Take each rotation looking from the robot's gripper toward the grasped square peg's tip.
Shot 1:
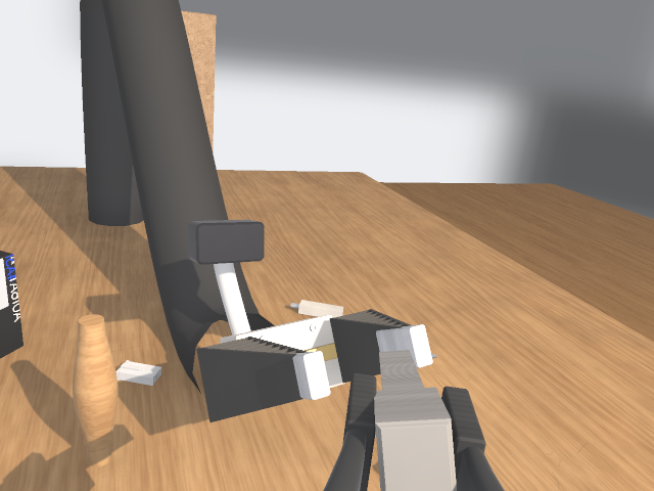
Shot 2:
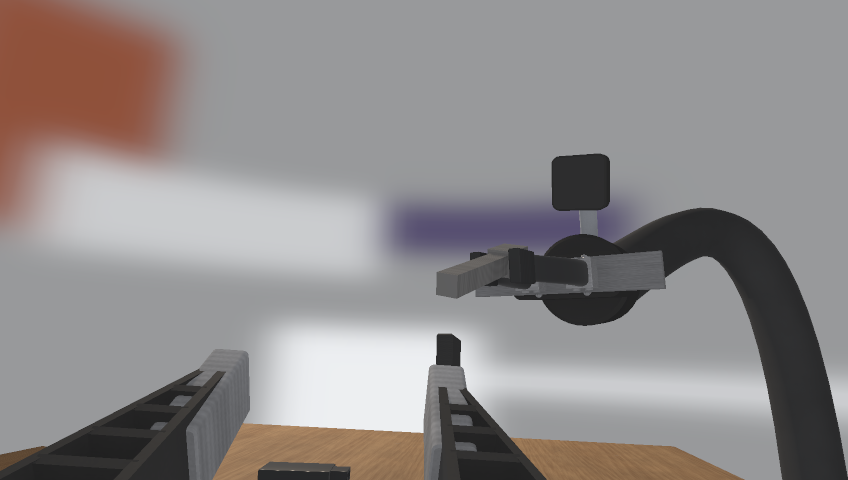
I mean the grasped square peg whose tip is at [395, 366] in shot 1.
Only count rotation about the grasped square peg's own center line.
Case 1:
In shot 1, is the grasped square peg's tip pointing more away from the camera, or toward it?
away
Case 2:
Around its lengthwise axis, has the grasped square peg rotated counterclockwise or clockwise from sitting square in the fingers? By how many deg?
counterclockwise, 12°
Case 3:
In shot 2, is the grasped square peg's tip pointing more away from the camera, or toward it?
toward
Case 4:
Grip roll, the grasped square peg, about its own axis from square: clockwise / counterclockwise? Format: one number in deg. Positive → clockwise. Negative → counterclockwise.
-12
